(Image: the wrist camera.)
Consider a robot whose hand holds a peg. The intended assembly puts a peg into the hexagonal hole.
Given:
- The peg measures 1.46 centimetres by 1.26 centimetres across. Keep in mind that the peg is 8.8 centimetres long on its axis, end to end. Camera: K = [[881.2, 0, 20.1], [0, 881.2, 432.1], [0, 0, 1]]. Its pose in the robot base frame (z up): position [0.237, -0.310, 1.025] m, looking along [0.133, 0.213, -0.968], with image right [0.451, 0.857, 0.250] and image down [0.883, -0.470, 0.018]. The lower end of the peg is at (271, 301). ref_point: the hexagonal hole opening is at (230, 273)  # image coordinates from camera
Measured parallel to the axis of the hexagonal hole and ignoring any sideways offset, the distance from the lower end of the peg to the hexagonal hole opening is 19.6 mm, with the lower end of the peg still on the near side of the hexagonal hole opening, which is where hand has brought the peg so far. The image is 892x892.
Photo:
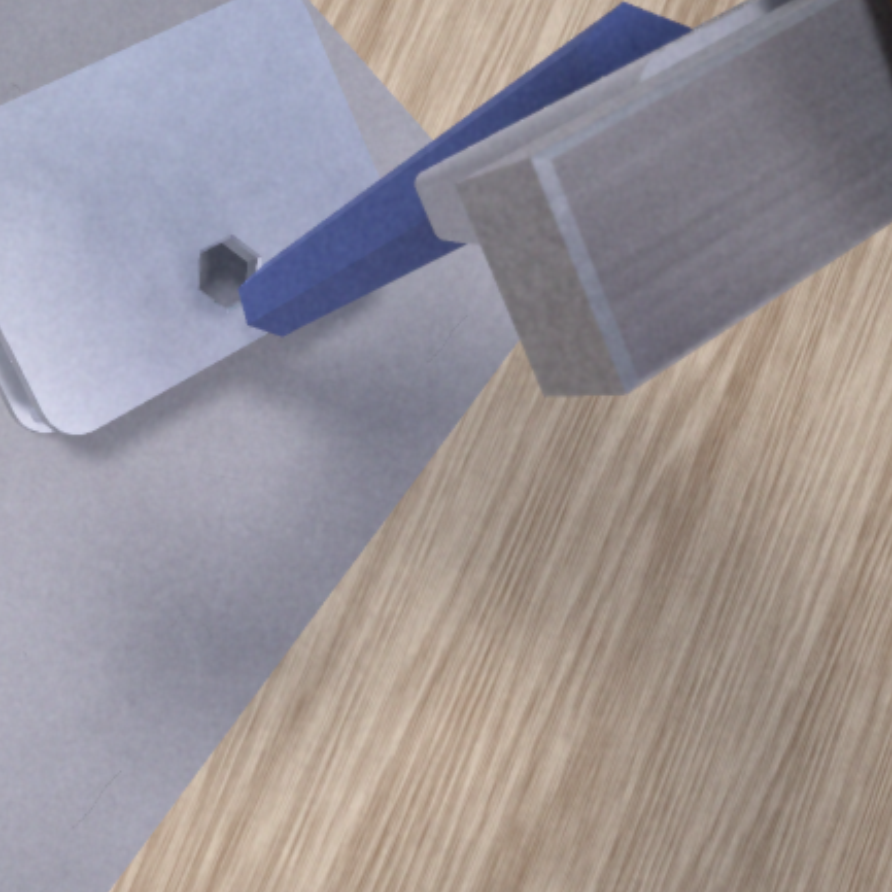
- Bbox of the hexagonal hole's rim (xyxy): [201, 239, 258, 307]
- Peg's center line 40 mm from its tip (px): (381, 233)
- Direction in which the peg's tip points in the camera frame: [-0.13, 0.10, 0.99]
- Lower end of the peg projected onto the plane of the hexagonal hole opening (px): (223, 313)
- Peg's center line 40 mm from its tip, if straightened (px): (412, 267)
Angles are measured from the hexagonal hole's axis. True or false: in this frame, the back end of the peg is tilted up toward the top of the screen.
True
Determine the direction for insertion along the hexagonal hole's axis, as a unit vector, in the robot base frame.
[0.00, 0.00, -1.00]
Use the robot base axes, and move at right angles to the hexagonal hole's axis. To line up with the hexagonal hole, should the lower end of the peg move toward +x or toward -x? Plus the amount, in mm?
-x, 7 mm
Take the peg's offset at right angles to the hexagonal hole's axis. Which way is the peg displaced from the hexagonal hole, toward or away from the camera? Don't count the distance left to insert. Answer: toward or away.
toward
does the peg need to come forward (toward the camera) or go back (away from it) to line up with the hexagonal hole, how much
back, 4 mm
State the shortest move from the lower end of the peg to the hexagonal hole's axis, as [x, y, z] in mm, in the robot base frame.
[-6.9, 5.4, 0.0]
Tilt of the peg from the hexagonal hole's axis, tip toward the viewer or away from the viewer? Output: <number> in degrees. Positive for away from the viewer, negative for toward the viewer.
5
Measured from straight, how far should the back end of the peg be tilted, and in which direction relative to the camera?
5°, away from the camera
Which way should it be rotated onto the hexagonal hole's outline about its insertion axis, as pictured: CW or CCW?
CW
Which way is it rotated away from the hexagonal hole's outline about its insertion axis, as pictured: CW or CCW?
CCW
